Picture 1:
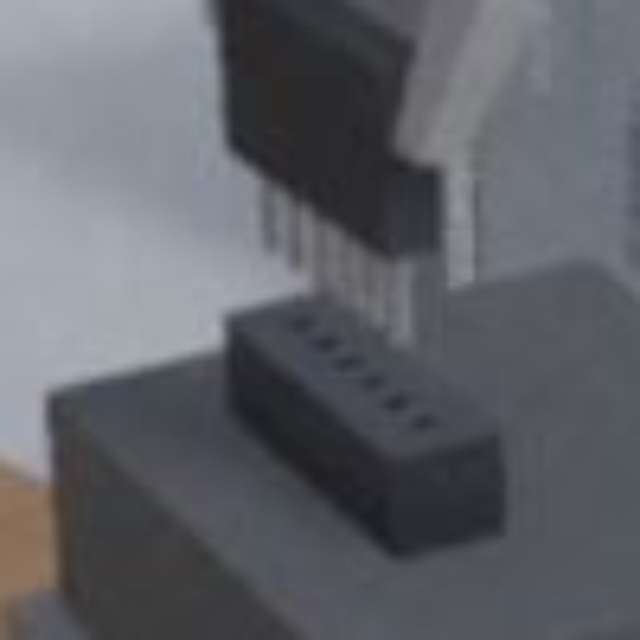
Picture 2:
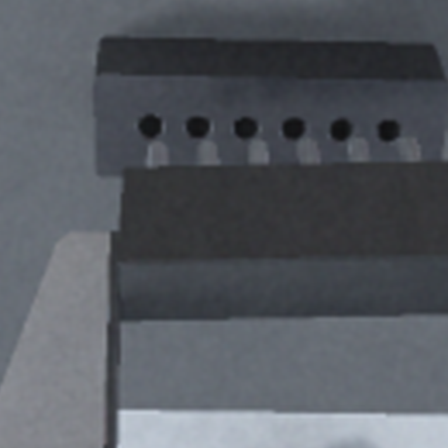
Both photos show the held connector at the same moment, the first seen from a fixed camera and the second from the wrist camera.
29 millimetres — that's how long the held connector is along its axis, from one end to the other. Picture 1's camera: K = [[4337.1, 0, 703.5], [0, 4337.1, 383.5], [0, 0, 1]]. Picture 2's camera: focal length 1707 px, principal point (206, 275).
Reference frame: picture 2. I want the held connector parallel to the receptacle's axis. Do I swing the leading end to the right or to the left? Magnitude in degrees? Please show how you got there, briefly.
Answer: Leading end at (282, 147)
20 mm back along its center line: (293, 241)
If it were straight, that would be at (293, 241)
The difference has a component of 0.0 px to the right
At about 10.96 px/mm, that's 0.0 / 10.96 = 0.0 mm
Its rear end leans asin(0.0 / 20) = 0° that way
Answer: 0 degrees

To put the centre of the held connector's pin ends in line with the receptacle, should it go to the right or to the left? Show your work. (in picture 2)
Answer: Leading end at (282, 147), receptacle at (269, 130)
Gap along the axis ≈ 8.1 mm
Pushed straight in, it lands at (278, 115)
Its miss has a component of 10.5 px to the right
Scale that way ≈ 9.45 px/mm
Offset = 10.5 / 9.45 = 1.1 mm
Answer: left

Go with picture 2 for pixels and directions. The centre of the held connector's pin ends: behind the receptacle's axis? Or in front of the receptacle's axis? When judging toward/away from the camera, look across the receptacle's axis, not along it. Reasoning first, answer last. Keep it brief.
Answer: Picture 2: leading end at (282, 147), receptacle at (269, 130)
Picture 1: leading end at (335, 294), receptacle at (358, 370)
Let g be the gap along the axis, d the offset away from picture 2's camera, and s the offset to the right in picture 2
s ≈ 1.1 mm
In picture 2 it looks 1.9 mm out along the axis: 0.42 g + 0.91 d - 0.01 s = 1.9
In picture 1 it looks 7.3 mm out along the axis: 0.9 g + 0.24 d + 0.36 s = 7.3
Solving: g = 8.1 mm, d = -1.6 mm
Answer: in front
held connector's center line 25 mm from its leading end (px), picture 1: (324, 49)
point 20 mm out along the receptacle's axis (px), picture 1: (350, 178)
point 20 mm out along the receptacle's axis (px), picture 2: (278, 217)
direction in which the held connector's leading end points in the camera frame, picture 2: [-0.01, -0.49, 0.87]
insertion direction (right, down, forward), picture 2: [-0.01, -0.49, 0.87]
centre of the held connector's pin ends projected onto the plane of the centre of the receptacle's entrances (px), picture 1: (338, 371)

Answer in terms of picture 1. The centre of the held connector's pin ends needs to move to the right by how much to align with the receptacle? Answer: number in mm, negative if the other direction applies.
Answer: 2.0

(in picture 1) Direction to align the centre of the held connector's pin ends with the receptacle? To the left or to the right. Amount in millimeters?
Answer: right, 2.0 mm
